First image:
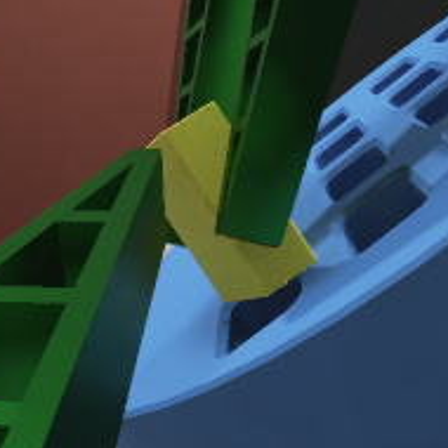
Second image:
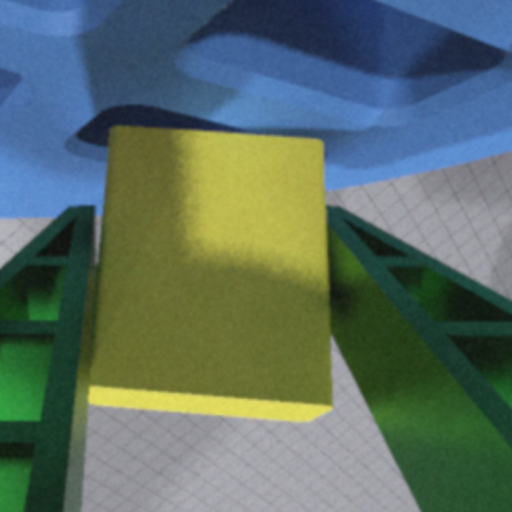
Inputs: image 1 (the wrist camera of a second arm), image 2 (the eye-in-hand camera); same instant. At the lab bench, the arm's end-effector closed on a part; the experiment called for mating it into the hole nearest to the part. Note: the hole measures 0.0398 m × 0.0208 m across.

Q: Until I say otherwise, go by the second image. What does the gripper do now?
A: Swing the part's back end 2 degrees right and 8 degrees farther from the camera, pivoting on its leading end. Roll it 27 degrees clockwise, as seen from its back end. Shift the part 0.0025 m left and 0.0040 m farther from the camera. Then push it straight in.
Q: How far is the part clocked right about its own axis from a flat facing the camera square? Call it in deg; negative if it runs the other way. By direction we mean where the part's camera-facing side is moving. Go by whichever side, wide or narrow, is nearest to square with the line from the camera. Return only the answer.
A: 6
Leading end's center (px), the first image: (267, 282)
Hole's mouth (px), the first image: (257, 301)
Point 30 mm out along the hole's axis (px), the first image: (175, 203)
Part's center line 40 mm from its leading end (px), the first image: (173, 139)
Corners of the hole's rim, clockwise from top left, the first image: (226, 301), (289, 252), (295, 300), (219, 358)
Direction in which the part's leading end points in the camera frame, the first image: [0.55, 0.84, 0.05]
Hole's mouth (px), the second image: (196, 152)
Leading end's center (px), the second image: (211, 154)
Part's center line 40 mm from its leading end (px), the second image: (203, 396)
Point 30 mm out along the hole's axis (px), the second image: (196, 325)
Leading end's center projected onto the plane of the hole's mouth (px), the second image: (211, 143)
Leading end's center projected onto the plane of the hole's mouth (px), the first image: (273, 288)
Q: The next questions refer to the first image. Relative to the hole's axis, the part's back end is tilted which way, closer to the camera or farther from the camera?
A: Farther
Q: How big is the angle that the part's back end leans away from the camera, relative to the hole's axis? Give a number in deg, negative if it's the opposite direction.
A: 5
